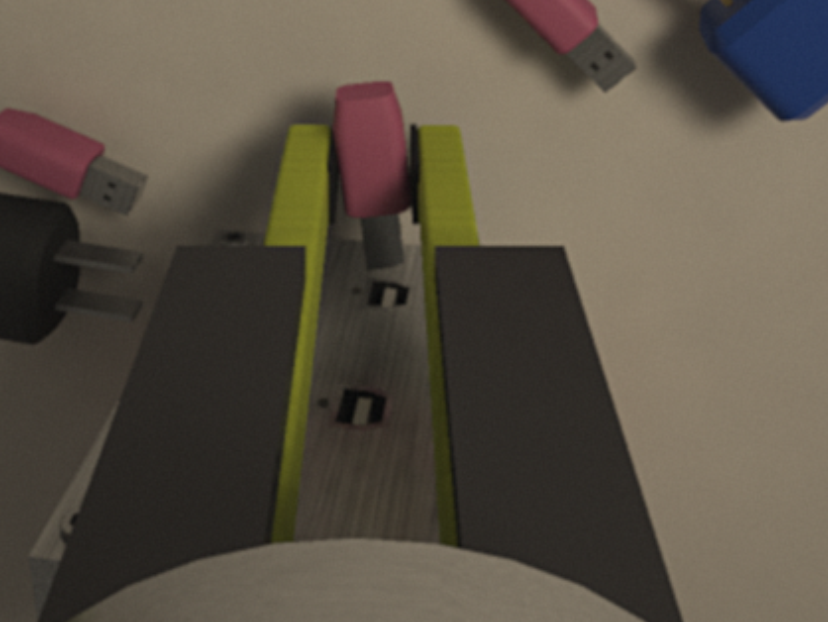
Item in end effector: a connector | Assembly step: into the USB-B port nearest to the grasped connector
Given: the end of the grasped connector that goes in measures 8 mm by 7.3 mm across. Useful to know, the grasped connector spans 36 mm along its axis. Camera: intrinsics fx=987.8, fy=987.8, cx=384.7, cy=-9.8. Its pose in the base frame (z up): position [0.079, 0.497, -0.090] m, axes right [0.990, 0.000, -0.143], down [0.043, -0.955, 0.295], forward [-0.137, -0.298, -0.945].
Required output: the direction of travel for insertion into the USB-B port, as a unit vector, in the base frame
[0.00, -1.00, 0.00]

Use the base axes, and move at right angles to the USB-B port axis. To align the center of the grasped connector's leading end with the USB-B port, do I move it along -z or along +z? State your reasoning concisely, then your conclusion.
Move right ≈ 0.7 mm, along [0.99, 0.00, -0.14]
Move to the far side ≈ 3.2 mm, along [-0.14, 0.00, -0.99]
z: 0.7 × -0.14 + 3.2 × -0.99 = -3.3 mm
So: -z

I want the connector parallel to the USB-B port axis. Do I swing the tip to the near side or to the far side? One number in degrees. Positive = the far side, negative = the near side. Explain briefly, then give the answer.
If it were straight, the connector would be seen about 58° from end-on
It's seen about 59° from end-on
Its back end leans 59 - 58 = 1° to the far side, so its tip points to the near side
So: 1

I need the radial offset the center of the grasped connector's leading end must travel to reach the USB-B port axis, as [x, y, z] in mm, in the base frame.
[0.2, 0.0, -3.2]

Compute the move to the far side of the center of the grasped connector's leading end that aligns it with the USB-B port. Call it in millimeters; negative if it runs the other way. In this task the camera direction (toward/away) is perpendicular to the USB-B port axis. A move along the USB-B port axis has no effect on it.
3.2

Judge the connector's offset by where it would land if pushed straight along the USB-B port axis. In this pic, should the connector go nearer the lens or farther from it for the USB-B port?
Farther

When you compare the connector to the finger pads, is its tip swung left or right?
Right

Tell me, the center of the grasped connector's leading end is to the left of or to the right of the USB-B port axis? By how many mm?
Left, 0.7 mm

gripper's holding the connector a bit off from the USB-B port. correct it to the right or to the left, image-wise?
to the right
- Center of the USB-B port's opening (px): (388, 294)
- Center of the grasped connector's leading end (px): (385, 258)
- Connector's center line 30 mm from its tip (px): (367, 118)
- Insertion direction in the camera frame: [0.00, 0.95, 0.30]
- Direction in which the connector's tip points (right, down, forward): [0.11, 0.96, 0.27]
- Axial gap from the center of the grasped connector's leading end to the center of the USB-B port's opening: 10.4 mm
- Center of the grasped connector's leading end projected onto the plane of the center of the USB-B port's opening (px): (385, 303)
